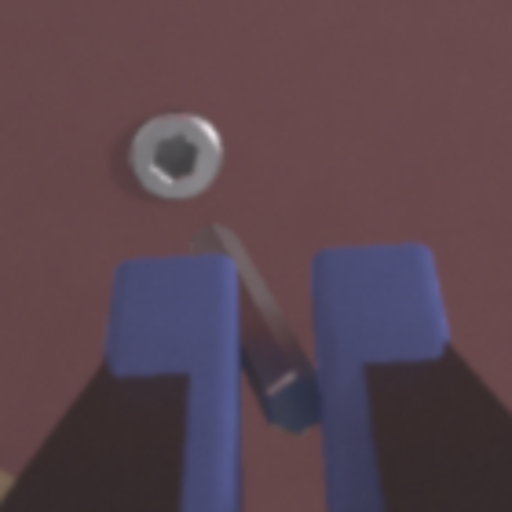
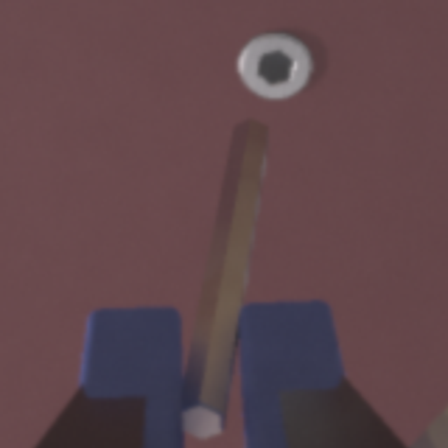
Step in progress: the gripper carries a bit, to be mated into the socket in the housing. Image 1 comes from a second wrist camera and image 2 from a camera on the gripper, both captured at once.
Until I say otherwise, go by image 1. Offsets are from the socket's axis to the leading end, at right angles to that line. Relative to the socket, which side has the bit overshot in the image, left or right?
Right

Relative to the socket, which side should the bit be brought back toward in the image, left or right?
Left

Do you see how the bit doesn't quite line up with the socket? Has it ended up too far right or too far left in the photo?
It's ended up too far right.

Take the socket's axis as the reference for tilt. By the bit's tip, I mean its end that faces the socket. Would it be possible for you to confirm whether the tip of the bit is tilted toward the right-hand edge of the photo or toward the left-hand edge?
It is tilted toward the left-hand edge.

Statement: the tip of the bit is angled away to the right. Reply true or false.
false

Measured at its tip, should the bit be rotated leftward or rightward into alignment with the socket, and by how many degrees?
Rightward, 5°

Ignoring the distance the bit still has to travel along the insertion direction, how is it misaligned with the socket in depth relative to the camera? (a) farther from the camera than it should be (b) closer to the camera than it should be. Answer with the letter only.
a

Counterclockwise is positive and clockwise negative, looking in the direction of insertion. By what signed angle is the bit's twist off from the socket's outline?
+15°

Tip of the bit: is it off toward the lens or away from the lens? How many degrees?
Away from the lens, 8°

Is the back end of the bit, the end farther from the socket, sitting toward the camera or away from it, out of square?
Toward the camera

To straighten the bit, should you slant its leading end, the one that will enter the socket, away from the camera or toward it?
toward
